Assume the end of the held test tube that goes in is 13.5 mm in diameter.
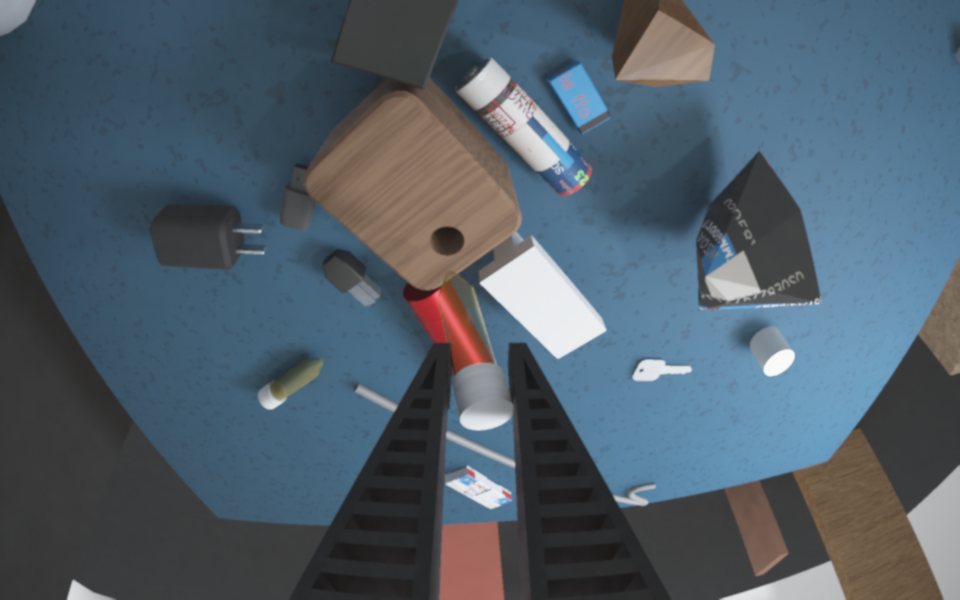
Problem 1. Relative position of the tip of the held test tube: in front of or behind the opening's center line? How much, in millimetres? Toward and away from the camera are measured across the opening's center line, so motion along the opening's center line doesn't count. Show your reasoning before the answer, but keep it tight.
Leading end at (450, 274), opening at (447, 241)
Gap along the axis ≈ 17.7 mm
Pushed straight in, it lands at (450, 248)
Its miss has a component of 7.7 px away from the viewer
Scale that way ≈ 2.08 px/mm
Offset = 7.7 / 2.08 = 3.7 mm
Answer: 3.7 mm behind
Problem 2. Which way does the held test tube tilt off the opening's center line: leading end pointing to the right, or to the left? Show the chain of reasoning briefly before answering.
Leading end at (450, 274)
50 mm back along its center line: (478, 379)
If it were straight, that would be at (452, 372)
The difference has a component of 25.7 px to the right
At about 3.31 px/mm, that's 25.7 / 3.31 = 7.8 mm
Its back end leans asin(7.8 / 50) = 9° that way, so its leading end points to the left
Answer: left
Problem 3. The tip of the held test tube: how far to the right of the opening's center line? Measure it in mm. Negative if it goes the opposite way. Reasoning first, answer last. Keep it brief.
Leading end at (450, 274), opening at (447, 241)
Gap along the axis ≈ 17.7 mm
Pushed straight in, it lands at (450, 248)
Its miss has a component of 2.9 px to the right
Scale that way ≈ 2.46 px/mm
Offset = 2.9 / 2.46 = 1.2 mm
Answer: 1.2
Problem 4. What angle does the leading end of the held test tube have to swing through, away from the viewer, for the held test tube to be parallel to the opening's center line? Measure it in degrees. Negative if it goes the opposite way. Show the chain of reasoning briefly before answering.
If it were straight, the held test tube would be seen about 36° from end-on
It's seen about 42° from end-on
Its back end leans 42 - 36 = 6° away from the viewer, so its leading end points toward the viewer
Answer: 6
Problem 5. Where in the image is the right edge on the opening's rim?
(464, 241)
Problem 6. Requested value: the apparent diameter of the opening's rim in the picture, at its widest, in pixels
35
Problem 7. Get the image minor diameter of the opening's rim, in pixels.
29
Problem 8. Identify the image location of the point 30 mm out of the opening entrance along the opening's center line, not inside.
(447, 286)
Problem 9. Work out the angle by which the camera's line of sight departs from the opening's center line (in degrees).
32
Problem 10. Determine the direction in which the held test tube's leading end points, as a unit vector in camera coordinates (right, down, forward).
[-0.21, -0.68, 0.70]
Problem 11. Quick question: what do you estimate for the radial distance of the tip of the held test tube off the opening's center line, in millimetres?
3.9
